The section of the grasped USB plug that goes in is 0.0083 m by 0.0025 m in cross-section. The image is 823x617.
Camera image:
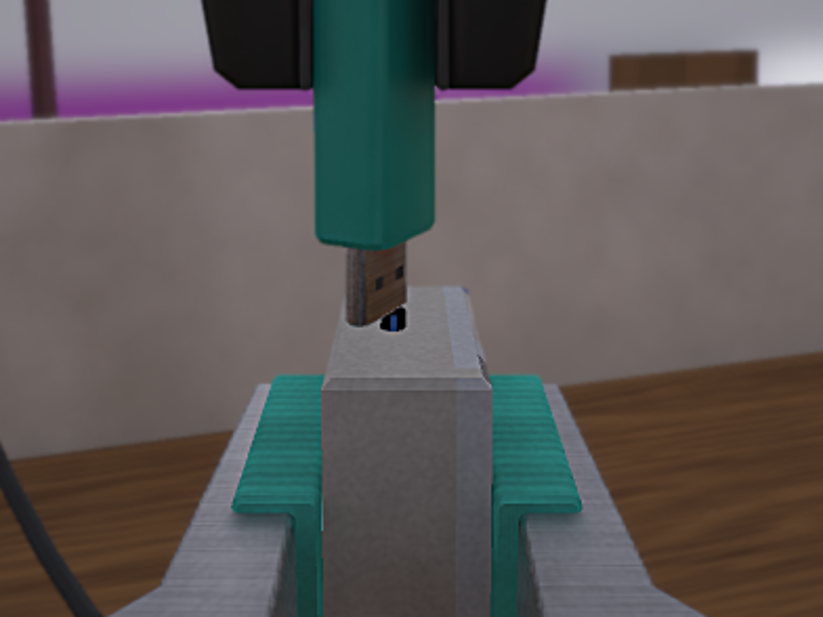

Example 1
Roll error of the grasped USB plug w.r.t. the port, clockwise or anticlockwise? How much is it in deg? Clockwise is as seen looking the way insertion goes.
Clockwise, 28 degrees
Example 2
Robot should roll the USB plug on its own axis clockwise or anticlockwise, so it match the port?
anticlockwise
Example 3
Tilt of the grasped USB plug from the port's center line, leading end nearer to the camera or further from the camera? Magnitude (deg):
0 degrees
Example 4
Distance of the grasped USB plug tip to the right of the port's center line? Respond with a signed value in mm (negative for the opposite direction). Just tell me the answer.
-1.6
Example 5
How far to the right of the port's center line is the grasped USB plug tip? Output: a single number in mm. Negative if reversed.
-1.6
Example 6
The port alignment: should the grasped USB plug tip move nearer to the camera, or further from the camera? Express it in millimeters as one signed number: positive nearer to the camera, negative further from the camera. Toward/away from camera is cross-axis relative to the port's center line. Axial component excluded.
-20.6
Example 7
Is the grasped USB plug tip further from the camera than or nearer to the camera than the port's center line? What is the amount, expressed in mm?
Nearer, 20.6 mm
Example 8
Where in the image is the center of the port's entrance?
(393, 318)
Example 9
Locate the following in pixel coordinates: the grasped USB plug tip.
(377, 313)
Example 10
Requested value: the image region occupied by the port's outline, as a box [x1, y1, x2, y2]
[380, 306, 406, 331]
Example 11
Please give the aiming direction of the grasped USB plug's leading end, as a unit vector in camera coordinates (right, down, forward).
[0.00, 1.00, 0.09]
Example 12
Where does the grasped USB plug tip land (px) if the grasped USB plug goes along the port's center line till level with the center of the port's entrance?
(377, 396)
